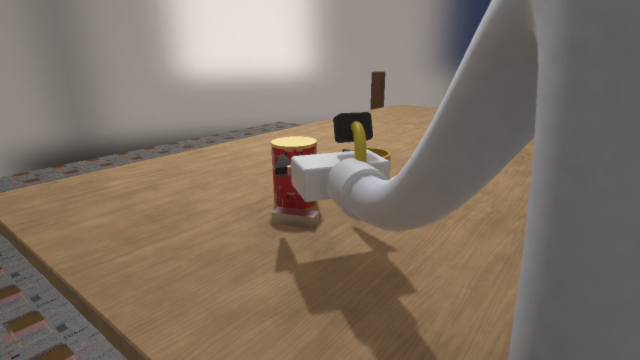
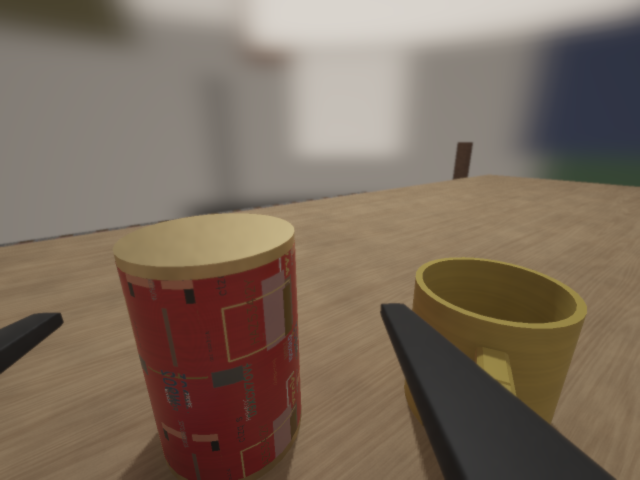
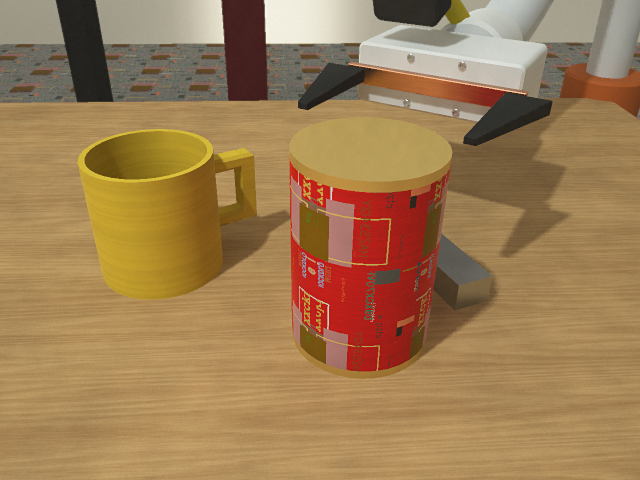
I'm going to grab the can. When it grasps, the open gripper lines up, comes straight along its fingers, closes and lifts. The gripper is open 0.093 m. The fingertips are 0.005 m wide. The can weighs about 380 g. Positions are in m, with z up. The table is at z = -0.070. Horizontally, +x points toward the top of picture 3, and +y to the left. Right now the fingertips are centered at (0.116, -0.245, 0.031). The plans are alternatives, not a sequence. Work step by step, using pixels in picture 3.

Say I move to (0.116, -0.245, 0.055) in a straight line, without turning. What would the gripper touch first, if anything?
Path of the gripper's tip: (380, 122) to (383, 78)
Height above the table: 0.101 m to 0.125 m
Nothing is in the way.
Answer: Nothing

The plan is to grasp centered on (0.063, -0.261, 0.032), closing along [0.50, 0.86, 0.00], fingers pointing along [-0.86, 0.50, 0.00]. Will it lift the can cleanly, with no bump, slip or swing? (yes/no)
Open fingertips: (337, 140) and (526, 184)
Their height above the table: 0.102 m
Way in: a finger hits the can at (349, 134).
Answer: no

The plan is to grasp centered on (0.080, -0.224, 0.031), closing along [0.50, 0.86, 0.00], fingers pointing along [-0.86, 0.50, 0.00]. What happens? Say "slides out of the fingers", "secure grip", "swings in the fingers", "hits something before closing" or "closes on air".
Open fingertips: (266, 129) and (434, 169)
Their height above the table: 0.101 m
Way in: a finger hits the can at (444, 161).
Answer: hits something before closing

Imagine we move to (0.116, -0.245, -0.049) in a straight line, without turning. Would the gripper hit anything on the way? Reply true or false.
Path of the gripper's tip: (380, 122) to (371, 247)
Height above the table: 0.101 m to 0.021 m
After 0.073 m, the body of the gripper hits the table at (448, 186).
Answer: true

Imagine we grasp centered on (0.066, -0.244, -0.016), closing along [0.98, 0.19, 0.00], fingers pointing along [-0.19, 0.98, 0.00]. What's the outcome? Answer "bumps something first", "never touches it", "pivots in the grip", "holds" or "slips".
Open fingertips: (358, 202) and (409, 300)
Their height above the table: 0.054 m
Way in: clear.
The fingers overlap it by 0.028 m from their tips.
Width at the pads: 0.070 m
Once gripped, the pads press on it about 15° from head-on.
Weight: about 380 g
Center of mass: (363, 246)
The pads can hold that.
Answer: holds

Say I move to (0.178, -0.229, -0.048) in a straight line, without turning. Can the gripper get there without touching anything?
Path of the gripper's tip: (380, 122) to (343, 197)
Height above the table: 0.101 m to 0.022 m
After 0.093 m, the body of the gripper hits the table at (421, 157).
Answer: No
